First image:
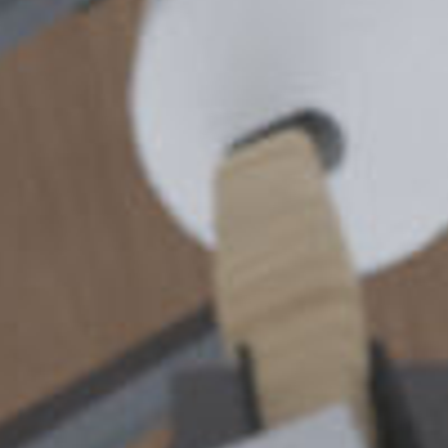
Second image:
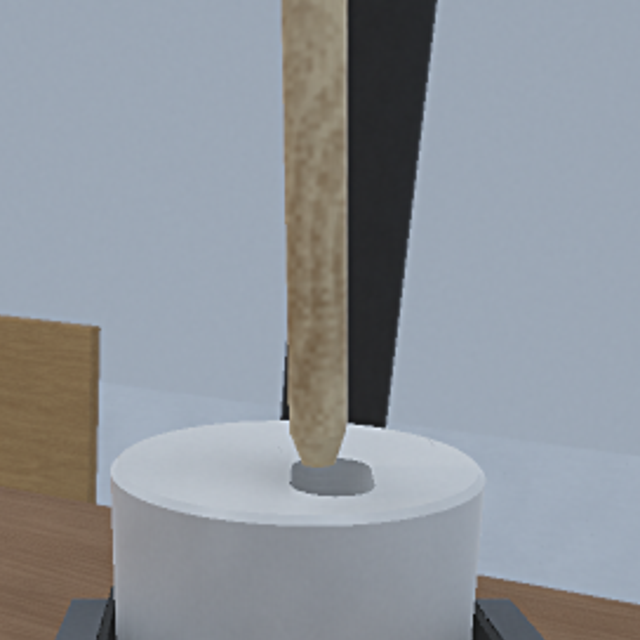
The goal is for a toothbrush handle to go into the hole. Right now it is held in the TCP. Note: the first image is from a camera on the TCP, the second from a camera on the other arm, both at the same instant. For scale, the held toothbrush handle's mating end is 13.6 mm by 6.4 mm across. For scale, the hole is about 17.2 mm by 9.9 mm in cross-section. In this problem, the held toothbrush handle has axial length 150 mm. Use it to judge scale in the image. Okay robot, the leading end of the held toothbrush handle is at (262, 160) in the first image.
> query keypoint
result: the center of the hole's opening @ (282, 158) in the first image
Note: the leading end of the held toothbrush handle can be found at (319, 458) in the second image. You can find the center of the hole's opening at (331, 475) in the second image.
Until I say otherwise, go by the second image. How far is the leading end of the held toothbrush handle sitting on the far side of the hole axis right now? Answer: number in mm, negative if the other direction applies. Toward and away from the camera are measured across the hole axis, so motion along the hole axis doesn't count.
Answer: -2.3
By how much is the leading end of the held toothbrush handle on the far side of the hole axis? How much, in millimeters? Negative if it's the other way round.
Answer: -2.3
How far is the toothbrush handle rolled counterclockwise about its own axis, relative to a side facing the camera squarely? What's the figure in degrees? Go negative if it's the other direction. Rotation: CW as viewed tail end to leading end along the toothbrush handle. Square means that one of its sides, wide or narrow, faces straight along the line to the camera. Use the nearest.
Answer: -3
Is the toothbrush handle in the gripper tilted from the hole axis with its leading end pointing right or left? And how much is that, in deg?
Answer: 3 degrees right
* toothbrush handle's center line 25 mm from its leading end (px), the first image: (270, 204)
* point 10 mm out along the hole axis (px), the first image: (286, 178)
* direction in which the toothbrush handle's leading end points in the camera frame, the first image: [0.04, -0.23, 0.97]
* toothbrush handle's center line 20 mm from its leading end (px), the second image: (317, 284)
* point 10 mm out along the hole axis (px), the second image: (334, 393)
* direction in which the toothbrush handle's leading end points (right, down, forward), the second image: [0.04, 0.96, 0.28]
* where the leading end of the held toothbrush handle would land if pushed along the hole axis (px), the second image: (318, 480)
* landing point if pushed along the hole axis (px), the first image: (261, 155)
